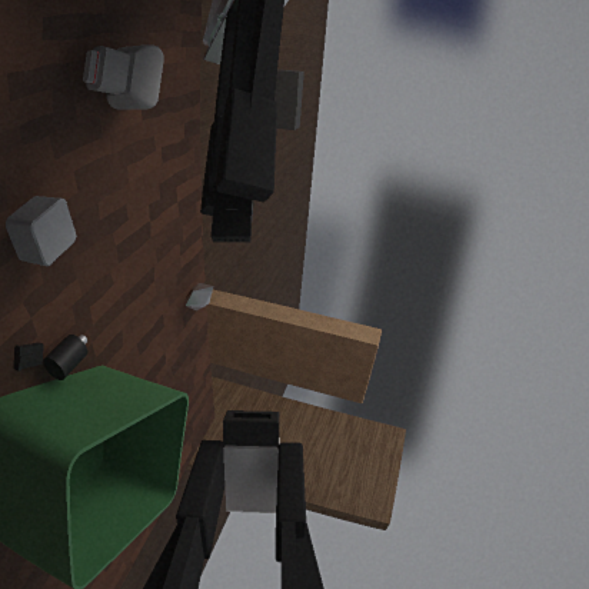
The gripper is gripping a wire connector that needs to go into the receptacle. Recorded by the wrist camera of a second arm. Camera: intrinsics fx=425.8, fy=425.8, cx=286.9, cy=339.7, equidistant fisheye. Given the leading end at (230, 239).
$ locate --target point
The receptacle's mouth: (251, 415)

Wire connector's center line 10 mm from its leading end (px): (232, 213)
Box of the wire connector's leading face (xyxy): [210, 237, 250, 242]
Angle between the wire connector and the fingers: 0°
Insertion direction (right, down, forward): [-0.02, 0.98, 0.17]
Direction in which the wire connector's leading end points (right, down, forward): [-0.02, 0.98, -0.19]
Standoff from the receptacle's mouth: 61 mm
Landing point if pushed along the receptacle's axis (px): (231, 415)
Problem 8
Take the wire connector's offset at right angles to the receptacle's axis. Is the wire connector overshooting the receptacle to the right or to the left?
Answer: left
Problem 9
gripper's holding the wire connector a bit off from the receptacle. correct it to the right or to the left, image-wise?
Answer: to the right
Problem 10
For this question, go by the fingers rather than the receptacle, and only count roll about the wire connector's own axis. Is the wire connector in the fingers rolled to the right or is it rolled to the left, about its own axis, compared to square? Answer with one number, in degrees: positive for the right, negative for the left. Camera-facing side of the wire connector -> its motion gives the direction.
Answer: -26
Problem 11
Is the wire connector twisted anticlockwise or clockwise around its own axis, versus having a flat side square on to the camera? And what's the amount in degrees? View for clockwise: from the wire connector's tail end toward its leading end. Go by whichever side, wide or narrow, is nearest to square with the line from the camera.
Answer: 8° clockwise
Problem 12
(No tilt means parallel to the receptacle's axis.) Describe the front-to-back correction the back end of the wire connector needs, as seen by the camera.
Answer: Leaning toward the camera
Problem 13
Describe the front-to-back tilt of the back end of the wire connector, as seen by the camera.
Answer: Leaning away from the camera
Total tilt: 21°
